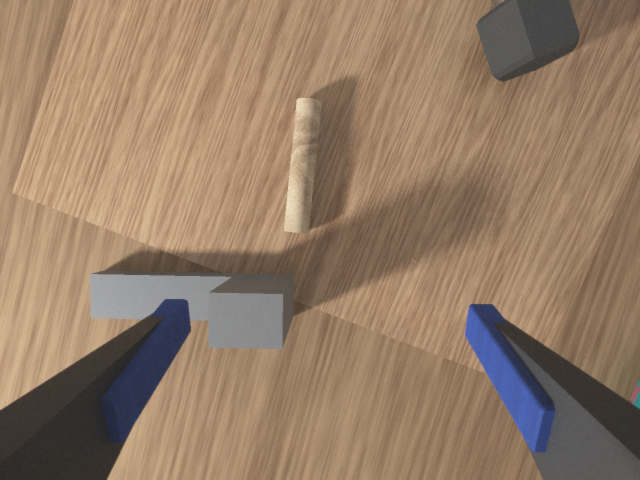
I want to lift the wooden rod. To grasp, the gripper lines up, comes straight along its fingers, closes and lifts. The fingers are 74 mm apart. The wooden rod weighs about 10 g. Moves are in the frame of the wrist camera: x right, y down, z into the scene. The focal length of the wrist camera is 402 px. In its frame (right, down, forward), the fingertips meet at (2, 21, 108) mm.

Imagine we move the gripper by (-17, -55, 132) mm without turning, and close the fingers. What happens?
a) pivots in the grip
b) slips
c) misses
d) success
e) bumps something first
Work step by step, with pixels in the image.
Open fingertips: (232, 182) and (356, 183)
Their height above the table: 27 mm
Way in: clear.
Between the pads: nothing. They close 11 mm short of it.
Answer: c

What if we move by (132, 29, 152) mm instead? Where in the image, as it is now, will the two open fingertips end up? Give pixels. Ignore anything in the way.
(468, 316) and (584, 318)

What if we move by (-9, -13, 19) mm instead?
(181, 262) and (416, 265)

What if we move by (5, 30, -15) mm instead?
(191, 455) and (513, 463)

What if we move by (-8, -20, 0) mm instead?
(161, 240) and (436, 244)

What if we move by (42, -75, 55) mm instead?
(338, 105) and (521, 106)

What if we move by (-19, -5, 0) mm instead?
(120, 295) and (395, 299)

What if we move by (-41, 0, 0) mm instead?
(37, 315) and (311, 320)

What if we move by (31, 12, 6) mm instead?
(306, 353) and (570, 357)
